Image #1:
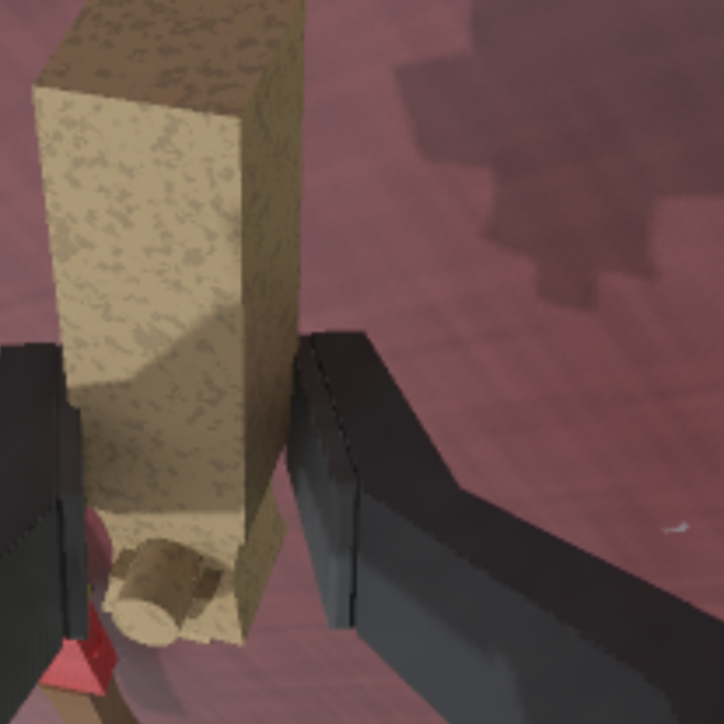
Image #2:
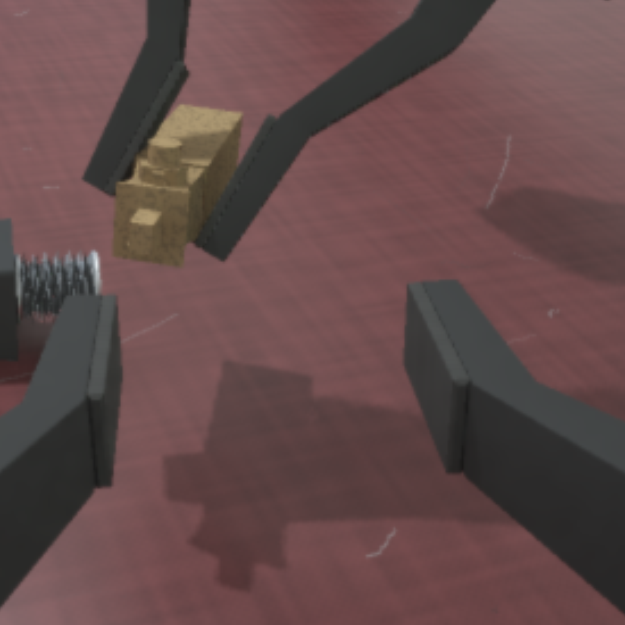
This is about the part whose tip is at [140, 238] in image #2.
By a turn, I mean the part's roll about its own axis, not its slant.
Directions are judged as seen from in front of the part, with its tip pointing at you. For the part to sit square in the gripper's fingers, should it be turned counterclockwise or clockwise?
Clockwise
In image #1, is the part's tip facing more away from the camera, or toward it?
Away
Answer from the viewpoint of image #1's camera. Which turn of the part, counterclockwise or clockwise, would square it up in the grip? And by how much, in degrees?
22.1° counterclockwise
